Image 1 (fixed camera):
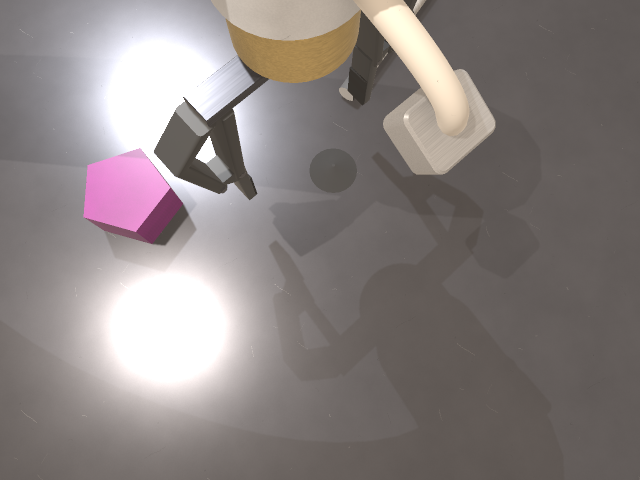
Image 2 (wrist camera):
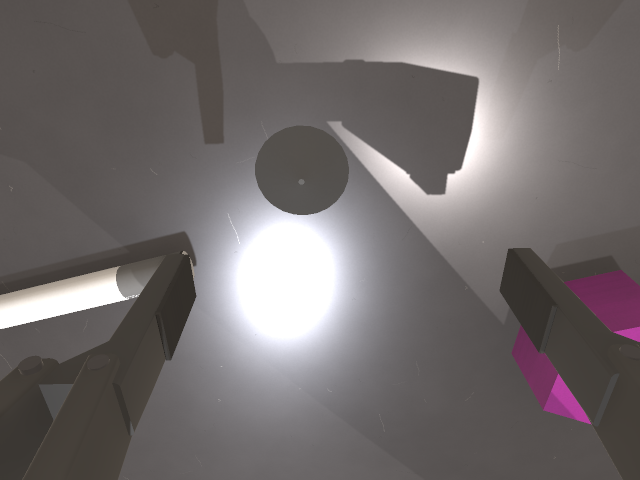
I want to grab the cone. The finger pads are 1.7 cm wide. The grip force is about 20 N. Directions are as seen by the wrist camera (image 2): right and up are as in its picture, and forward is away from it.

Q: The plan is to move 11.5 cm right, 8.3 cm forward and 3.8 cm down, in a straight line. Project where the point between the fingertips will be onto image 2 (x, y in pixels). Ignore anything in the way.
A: (558, 333)

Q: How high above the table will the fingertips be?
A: 0.2 cm

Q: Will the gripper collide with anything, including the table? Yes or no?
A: Yes
